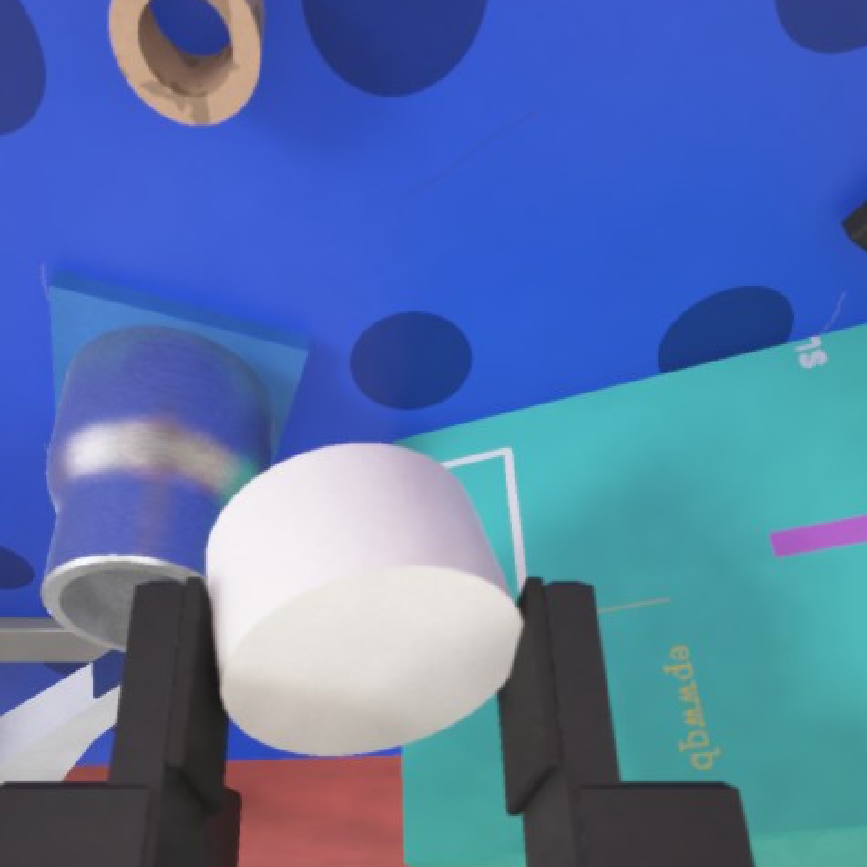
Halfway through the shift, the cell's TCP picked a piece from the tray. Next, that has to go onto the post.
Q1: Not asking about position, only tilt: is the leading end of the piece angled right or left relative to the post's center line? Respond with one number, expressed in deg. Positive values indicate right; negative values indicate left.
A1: -10

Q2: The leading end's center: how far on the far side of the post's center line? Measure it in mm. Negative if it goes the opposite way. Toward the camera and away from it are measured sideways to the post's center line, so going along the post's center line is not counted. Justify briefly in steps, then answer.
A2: Leading end at (343, 554), post at (142, 613)
Gap along the axis ≈ 5.5 mm
Pushed straight on, it lands at (344, 520)
Its miss has a component of 113.5 px towards the camera
Scale that way ≈ 3.81 px/mm
Offset = 113.5 / 3.81 = 29.8 mm
Answer: -29.8

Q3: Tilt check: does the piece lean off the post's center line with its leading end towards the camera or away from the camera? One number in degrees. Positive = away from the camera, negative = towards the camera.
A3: +11

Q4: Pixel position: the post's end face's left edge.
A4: (45, 604)

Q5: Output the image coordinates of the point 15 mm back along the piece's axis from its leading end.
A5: (368, 645)
